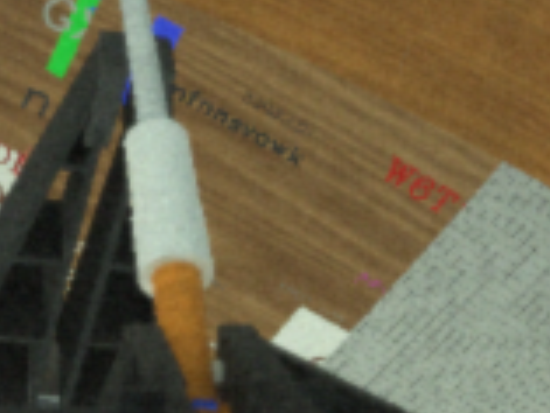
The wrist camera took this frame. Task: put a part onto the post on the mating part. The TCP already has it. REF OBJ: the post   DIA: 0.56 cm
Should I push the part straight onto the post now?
Yes. It's lined up and straight, so guide it straight on.
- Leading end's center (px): x=156, y=140
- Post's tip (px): x=153, y=122
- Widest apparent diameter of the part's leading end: 63 px
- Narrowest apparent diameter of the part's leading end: 45 px
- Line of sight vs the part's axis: 44.3 degrees
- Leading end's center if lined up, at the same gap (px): x=156, y=140
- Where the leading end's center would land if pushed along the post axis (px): x=153, y=122
